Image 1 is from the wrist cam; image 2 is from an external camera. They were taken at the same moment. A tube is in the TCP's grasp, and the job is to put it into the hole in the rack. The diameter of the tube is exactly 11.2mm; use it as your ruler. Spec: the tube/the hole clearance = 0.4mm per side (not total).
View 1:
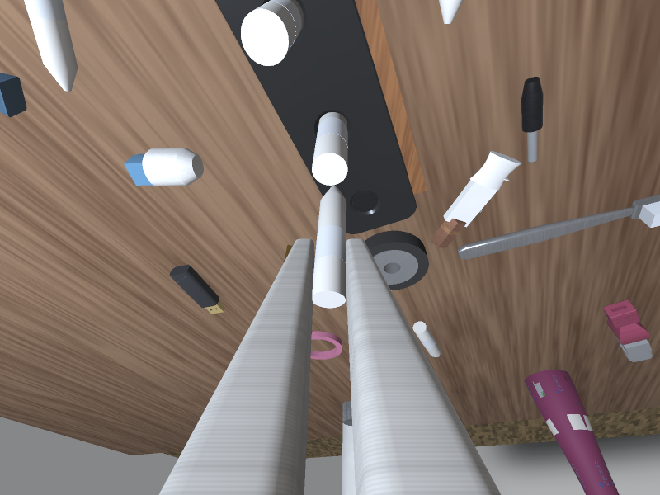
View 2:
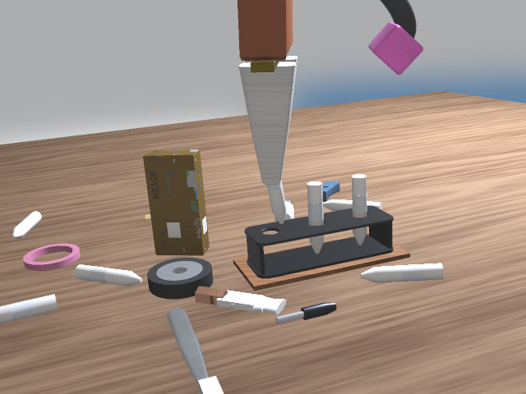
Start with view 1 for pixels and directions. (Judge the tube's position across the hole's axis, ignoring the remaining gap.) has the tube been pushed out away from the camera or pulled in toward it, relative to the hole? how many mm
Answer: pulled in toward the camera, 8.7 mm
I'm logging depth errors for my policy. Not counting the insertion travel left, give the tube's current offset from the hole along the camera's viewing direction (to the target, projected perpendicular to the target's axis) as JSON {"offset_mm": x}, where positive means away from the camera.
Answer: {"offset_mm": -8.7}
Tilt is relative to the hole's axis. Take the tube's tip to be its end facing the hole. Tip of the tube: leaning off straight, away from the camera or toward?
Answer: Toward
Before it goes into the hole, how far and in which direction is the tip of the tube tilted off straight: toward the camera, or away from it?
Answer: 7.1° toward the camera
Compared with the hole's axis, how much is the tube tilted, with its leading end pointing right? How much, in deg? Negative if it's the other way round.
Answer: 0.8
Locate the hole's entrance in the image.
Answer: (365, 202)
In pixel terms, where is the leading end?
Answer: (334, 187)
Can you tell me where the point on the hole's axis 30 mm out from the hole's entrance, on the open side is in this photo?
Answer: (369, 247)
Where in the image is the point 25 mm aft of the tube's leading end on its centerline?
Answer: (332, 229)
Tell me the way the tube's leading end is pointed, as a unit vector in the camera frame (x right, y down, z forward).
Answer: [0.04, -0.78, 0.63]
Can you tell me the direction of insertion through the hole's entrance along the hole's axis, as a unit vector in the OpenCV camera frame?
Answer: [0.04, -0.69, 0.72]
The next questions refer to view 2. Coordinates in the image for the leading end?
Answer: (281, 223)
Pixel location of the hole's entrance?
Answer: (270, 230)
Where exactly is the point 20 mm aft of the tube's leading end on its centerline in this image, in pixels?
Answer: (277, 198)
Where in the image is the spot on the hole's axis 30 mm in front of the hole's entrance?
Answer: (267, 192)
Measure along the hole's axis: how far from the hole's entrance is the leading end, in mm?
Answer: 0.3 mm
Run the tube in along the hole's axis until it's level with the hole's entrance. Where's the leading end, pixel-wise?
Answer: (281, 223)
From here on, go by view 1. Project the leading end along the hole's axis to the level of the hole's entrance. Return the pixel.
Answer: (334, 187)
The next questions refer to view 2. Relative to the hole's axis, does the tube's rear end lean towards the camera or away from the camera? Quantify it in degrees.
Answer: 1.0° away
